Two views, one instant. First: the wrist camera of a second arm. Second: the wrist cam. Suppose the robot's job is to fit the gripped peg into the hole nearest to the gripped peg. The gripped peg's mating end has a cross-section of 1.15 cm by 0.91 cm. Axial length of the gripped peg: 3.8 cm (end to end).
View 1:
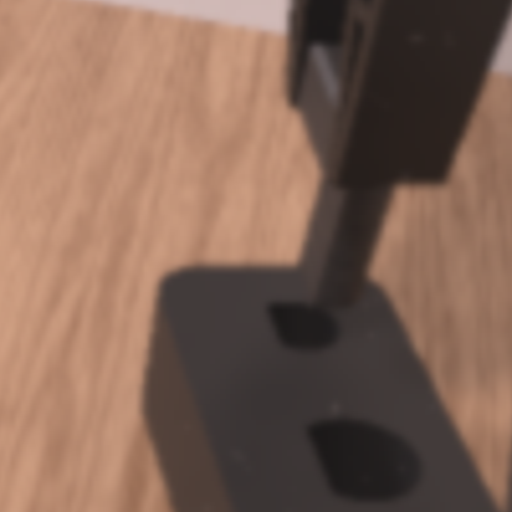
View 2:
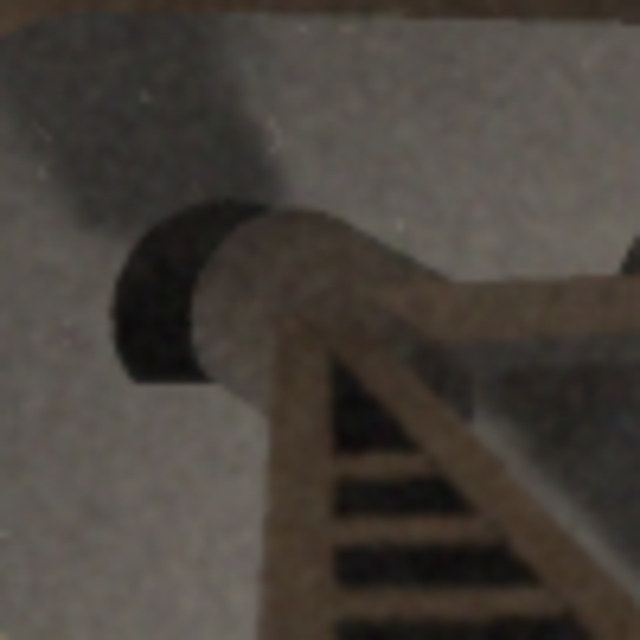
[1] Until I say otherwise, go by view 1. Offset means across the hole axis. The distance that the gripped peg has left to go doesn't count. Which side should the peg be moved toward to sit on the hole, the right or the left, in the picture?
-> left

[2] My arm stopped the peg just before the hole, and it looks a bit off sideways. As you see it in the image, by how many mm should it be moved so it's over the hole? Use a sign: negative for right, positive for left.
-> +2.6 mm

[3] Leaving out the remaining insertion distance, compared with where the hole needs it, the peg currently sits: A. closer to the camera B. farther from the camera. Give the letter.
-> A

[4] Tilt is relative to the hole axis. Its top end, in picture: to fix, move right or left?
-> left

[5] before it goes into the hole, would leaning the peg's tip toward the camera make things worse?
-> no

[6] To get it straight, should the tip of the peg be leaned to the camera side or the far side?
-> Lean it 10° to the camera side.

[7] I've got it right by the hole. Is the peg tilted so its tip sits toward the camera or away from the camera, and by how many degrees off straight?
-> Tip away from the camera, 10°
